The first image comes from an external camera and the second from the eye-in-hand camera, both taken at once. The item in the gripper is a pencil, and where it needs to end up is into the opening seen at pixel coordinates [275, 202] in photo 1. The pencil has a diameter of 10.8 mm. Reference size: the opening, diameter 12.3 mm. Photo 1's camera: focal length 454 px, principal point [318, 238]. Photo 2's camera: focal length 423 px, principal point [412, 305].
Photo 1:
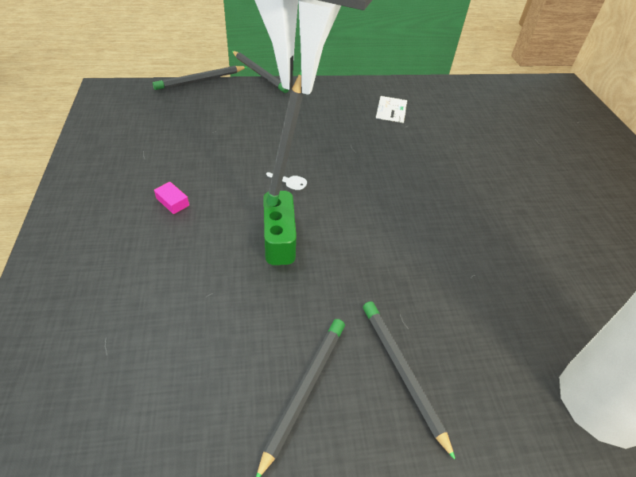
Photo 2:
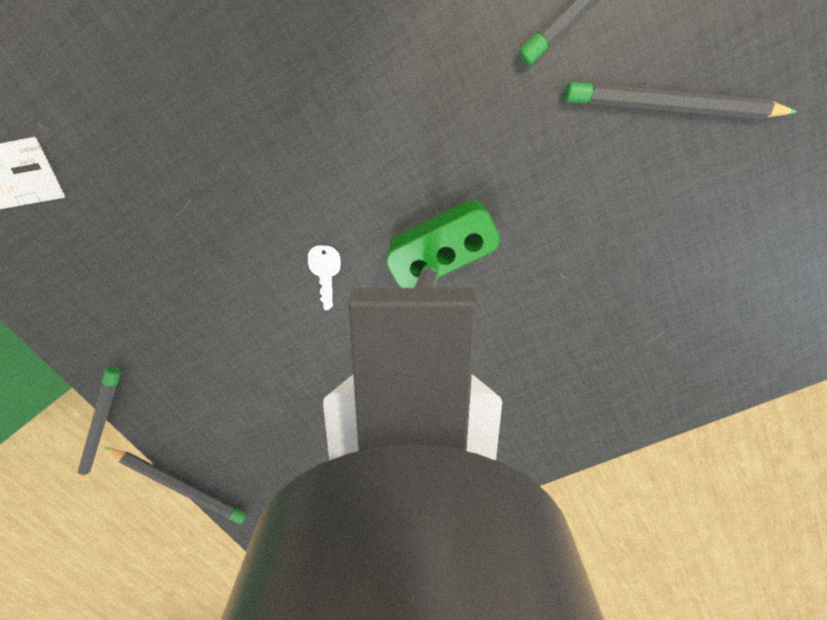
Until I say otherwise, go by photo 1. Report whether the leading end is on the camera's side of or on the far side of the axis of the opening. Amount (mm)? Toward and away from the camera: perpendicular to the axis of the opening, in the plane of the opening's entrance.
6.3 mm to the camera's side
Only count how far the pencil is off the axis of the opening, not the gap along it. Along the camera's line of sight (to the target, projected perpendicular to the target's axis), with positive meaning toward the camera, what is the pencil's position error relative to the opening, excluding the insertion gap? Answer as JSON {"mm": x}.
{"mm": 6.3}
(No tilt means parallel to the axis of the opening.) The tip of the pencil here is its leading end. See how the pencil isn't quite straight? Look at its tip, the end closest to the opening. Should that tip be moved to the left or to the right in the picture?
Right
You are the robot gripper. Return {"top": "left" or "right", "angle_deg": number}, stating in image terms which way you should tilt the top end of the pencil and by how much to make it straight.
{"top": "left", "angle_deg": 11}
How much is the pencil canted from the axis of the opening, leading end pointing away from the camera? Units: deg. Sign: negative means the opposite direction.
-1
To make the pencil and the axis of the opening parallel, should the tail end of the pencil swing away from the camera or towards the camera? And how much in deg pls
1° towards
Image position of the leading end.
[271, 202]
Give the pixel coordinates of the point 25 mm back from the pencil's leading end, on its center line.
[276, 183]
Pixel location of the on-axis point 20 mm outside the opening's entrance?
[274, 187]
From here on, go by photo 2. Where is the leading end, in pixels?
[430, 271]
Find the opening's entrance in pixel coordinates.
[419, 268]
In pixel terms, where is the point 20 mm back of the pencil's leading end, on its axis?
[428, 278]
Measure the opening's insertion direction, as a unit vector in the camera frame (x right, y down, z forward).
[0.01, -0.41, 0.91]
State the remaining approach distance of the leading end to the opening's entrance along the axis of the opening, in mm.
5.1 mm
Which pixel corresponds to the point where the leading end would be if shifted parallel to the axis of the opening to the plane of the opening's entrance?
[430, 269]
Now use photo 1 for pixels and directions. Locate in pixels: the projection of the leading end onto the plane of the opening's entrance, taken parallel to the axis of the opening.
[271, 206]
